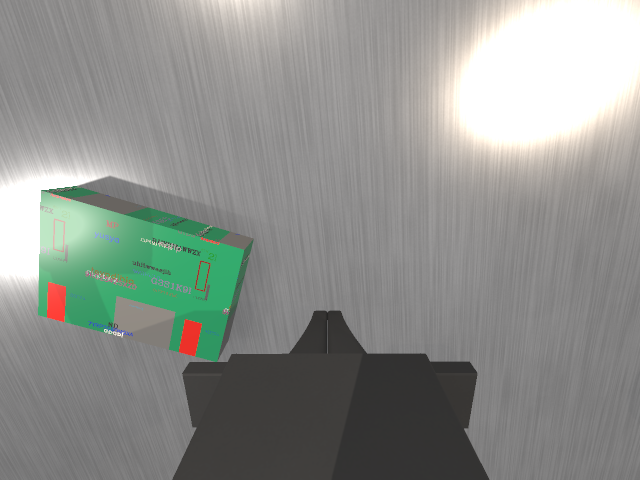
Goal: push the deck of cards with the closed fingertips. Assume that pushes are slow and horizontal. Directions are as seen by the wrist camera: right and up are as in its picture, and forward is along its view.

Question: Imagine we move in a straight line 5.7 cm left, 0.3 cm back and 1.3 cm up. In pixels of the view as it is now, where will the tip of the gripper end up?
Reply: (210, 288)

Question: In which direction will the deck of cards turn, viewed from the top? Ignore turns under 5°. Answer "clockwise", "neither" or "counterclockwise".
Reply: neither

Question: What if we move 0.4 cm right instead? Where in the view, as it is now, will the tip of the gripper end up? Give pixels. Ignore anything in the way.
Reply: (336, 314)

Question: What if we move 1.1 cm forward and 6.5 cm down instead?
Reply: (326, 430)

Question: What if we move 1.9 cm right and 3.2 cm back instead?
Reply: (380, 336)
